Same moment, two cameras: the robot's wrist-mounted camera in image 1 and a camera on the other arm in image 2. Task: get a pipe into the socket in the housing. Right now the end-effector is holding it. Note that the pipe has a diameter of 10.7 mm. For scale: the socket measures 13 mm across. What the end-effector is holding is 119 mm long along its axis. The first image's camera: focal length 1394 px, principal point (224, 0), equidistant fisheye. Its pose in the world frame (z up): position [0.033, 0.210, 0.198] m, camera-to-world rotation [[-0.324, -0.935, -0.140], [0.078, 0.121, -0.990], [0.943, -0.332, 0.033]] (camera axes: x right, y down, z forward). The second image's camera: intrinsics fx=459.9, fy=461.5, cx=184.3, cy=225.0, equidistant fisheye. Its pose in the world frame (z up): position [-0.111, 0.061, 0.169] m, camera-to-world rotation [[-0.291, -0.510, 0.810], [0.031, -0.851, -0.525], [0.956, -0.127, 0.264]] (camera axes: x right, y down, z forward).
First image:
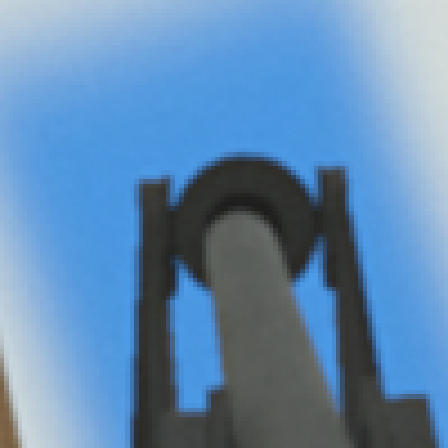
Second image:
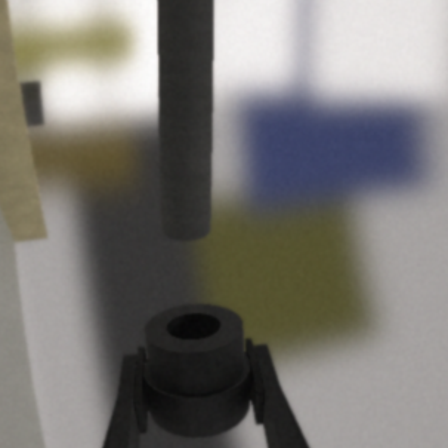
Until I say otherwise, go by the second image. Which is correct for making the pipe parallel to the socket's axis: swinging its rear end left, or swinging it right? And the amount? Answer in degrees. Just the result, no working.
Left, 4 degrees
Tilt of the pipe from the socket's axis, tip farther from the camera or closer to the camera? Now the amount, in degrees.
Farther, 10 degrees
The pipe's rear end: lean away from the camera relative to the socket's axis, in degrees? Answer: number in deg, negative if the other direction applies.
-10
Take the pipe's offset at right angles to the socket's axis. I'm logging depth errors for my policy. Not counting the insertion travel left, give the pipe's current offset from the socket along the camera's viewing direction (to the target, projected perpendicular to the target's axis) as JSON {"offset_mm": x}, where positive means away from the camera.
{"offset_mm": -1.9}
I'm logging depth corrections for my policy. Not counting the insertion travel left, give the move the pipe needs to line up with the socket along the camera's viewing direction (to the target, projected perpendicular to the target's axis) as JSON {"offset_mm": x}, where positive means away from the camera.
{"offset_mm": 1.9}
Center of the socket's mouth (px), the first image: (243, 229)
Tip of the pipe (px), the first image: (240, 247)
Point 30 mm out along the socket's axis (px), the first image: (238, 235)
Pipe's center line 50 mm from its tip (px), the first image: (262, 338)
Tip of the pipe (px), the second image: (185, 228)
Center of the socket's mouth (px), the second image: (193, 325)
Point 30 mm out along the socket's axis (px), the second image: (184, 202)
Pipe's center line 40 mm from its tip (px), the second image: (185, 35)
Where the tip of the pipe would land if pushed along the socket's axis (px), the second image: (193, 329)
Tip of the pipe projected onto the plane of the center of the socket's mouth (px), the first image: (244, 241)
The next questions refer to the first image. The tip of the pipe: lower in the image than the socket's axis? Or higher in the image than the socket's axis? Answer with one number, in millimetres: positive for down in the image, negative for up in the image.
+1.9
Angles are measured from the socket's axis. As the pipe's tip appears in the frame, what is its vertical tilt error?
Tip tilted up
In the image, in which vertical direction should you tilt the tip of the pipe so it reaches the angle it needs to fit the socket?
Down
